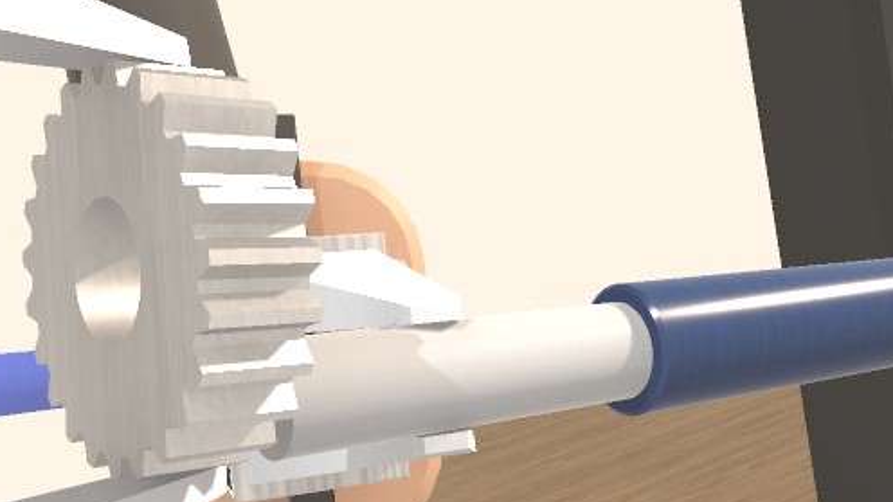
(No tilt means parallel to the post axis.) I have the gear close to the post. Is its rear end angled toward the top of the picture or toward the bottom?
Top
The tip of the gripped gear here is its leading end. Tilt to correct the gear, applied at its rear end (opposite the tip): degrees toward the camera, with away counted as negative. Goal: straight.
-7°
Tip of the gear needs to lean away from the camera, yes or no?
No
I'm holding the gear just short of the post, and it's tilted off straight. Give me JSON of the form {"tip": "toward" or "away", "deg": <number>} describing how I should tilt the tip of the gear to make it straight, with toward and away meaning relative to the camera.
{"tip": "toward", "deg": 7}
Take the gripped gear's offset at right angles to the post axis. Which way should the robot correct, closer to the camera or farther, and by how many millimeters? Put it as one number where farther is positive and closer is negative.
+9 mm
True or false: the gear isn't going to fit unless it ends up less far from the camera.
False
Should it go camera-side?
No.
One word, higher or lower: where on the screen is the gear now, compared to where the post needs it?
higher
